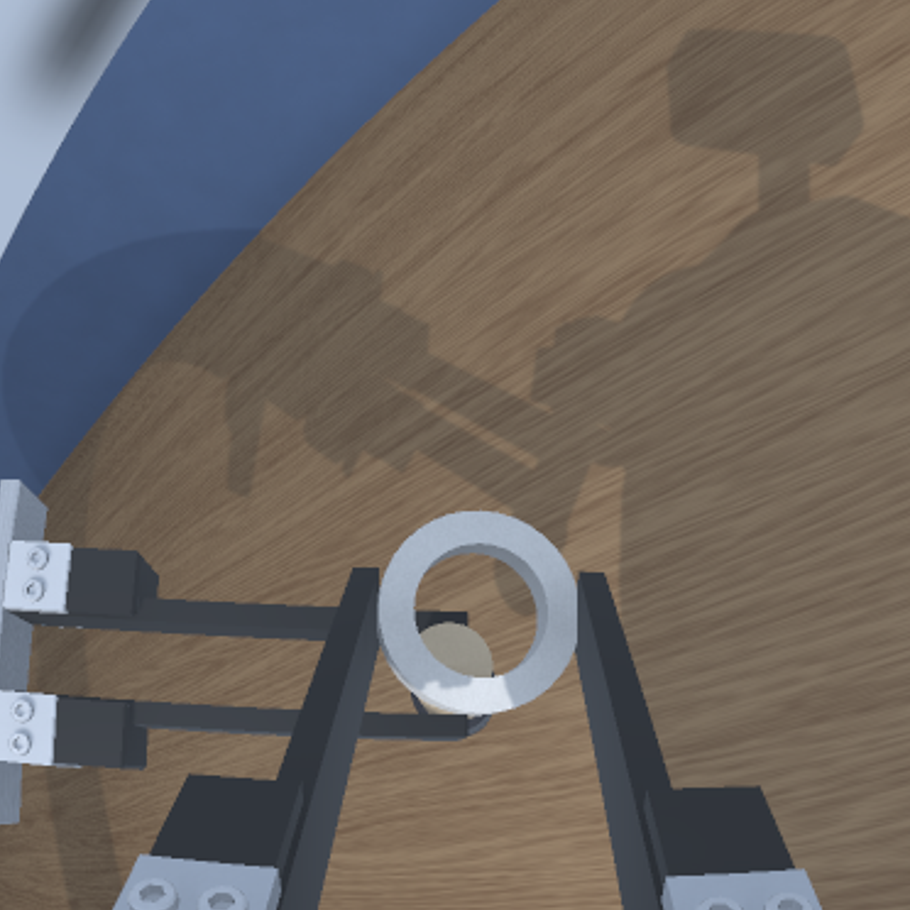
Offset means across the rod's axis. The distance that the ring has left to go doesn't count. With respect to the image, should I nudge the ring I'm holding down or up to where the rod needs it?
down
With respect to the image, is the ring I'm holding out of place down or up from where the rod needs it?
up
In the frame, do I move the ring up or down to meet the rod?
down
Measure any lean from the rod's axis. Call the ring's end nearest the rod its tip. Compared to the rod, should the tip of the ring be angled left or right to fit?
Right.
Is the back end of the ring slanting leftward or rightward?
It slants rightward.
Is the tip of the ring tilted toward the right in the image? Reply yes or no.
no
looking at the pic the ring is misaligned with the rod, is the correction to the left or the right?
to the left
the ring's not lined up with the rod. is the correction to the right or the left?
to the left
